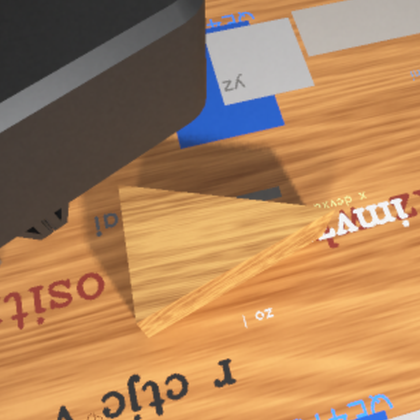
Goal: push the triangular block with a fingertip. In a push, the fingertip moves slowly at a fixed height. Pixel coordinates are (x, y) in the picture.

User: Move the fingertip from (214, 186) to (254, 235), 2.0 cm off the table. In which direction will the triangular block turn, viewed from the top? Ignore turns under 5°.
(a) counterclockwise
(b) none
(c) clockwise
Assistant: c
